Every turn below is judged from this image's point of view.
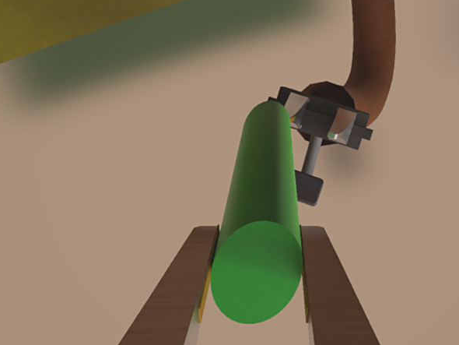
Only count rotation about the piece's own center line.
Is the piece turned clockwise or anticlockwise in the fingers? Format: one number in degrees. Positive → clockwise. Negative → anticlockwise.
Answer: 17
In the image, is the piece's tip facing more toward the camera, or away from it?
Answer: away
